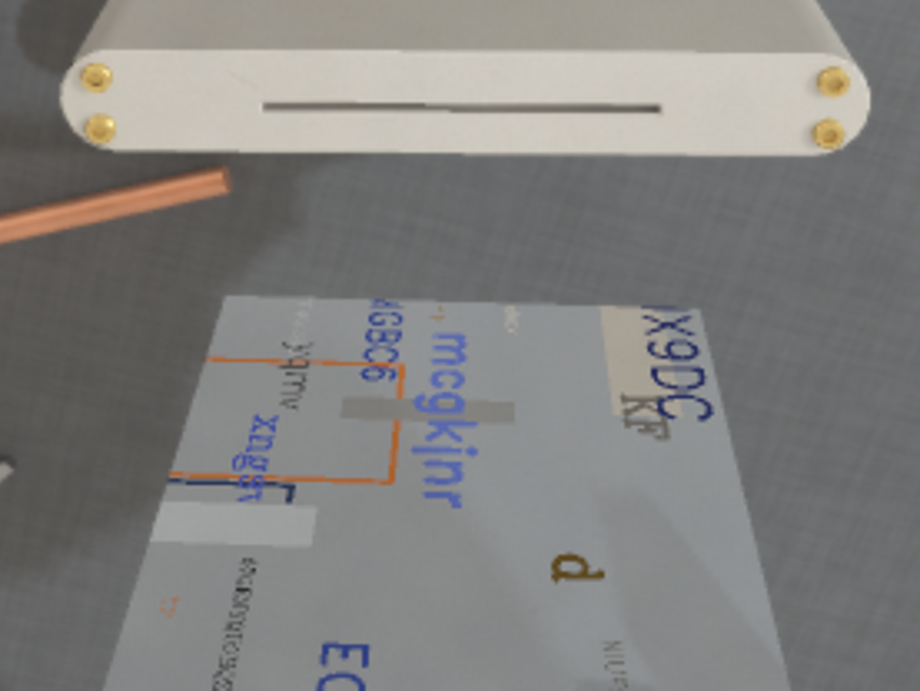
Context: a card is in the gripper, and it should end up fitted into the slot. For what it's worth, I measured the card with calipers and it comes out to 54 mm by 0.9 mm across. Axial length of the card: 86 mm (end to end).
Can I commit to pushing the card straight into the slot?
Not yet. Move the card 6.3 mm closer to the camera. Then slide it straight in.
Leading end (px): [460, 304]
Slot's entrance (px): [460, 109]
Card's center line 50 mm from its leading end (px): [448, 649]
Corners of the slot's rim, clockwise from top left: [269, 103], [651, 106], [651, 114], [269, 112]
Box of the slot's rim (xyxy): [269, 103, 651, 114]
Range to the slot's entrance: 20.2 cm
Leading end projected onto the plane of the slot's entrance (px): [457, 150]
